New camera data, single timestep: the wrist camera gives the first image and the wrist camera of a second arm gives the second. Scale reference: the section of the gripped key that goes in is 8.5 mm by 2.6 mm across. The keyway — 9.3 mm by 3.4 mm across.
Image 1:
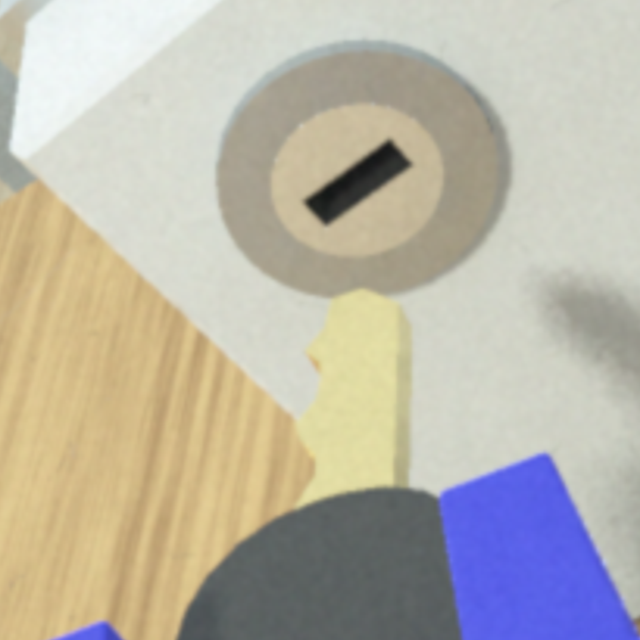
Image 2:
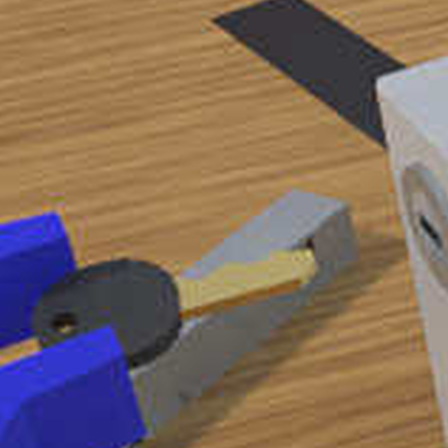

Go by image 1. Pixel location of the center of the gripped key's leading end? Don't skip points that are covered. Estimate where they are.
(353, 306)
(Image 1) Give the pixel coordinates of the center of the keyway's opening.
(357, 183)
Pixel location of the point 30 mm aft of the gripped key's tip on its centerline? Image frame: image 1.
(335, 618)
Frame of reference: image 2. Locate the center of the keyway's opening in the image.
(430, 230)
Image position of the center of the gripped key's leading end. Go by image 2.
(313, 259)
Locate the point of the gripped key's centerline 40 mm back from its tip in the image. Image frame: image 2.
(52, 333)
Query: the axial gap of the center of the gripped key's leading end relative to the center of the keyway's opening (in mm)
20 mm
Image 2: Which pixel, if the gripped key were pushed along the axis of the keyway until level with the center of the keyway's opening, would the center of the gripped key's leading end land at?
(427, 216)
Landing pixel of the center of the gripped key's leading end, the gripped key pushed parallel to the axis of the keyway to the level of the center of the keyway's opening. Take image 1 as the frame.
(335, 161)
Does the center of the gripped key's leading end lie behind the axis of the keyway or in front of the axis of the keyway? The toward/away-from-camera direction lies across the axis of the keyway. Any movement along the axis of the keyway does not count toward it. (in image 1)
in front
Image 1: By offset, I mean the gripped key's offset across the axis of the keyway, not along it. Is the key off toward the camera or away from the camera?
toward the camera
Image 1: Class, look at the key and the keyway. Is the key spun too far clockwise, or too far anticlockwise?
clockwise
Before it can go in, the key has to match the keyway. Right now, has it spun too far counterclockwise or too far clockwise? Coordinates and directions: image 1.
clockwise
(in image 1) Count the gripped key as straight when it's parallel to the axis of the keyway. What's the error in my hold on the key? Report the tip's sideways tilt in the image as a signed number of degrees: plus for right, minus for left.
7°
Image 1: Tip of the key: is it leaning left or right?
Right.
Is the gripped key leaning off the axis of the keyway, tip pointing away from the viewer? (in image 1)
no
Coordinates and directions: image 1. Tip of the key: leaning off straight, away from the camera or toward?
Toward
